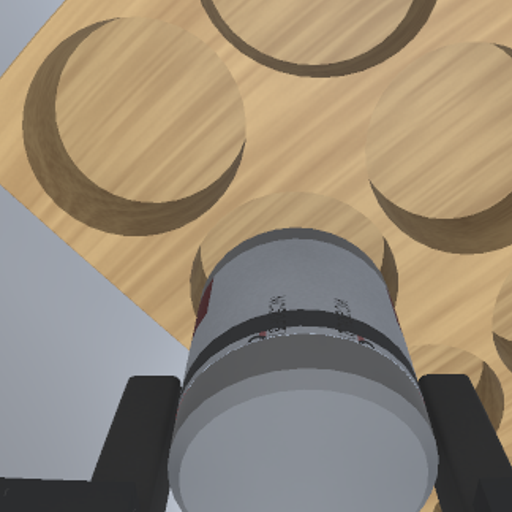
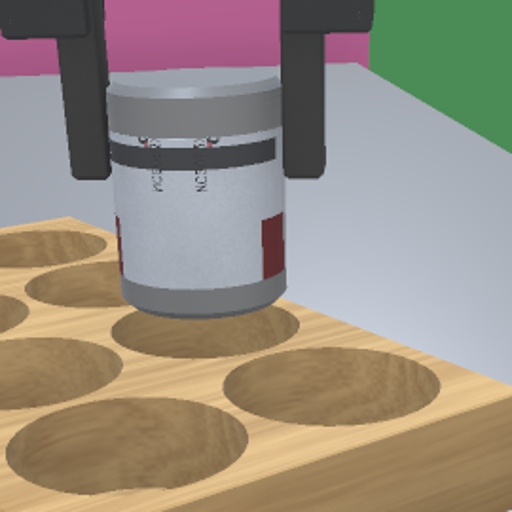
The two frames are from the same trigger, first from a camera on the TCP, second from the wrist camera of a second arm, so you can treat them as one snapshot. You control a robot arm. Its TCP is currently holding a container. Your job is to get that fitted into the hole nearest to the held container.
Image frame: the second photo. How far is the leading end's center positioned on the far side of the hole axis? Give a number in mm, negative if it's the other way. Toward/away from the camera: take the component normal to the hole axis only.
1.2
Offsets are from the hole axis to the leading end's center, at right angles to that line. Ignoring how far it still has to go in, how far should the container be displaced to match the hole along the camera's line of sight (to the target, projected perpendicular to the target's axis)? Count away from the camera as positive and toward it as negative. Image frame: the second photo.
-1.2 mm
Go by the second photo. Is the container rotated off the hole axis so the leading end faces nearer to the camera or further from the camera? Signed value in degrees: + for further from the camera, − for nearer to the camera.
0
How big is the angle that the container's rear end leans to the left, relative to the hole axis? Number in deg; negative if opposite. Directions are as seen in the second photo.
0
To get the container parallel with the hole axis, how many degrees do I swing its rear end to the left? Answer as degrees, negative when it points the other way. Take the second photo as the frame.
0
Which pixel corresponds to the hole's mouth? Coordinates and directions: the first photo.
[294, 291]
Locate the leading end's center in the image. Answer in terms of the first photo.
[295, 312]
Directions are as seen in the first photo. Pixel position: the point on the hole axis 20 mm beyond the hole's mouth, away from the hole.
[296, 337]
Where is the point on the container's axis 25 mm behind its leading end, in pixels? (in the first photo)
[298, 378]
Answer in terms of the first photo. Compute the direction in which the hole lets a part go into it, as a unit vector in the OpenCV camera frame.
[0.00, -0.59, 0.81]
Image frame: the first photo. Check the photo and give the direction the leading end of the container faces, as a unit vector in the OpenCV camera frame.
[-0.01, -0.59, 0.81]
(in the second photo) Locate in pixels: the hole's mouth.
[205, 326]
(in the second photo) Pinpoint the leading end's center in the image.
[204, 296]
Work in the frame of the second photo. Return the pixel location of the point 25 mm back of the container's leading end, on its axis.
[200, 198]
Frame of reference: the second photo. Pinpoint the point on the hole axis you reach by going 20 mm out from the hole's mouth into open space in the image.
[201, 250]
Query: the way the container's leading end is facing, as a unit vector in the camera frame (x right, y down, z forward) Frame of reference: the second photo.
[0.03, 0.91, 0.42]
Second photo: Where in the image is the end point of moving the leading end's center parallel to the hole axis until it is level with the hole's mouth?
[205, 325]
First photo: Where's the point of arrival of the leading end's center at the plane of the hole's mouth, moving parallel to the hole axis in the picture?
[294, 295]
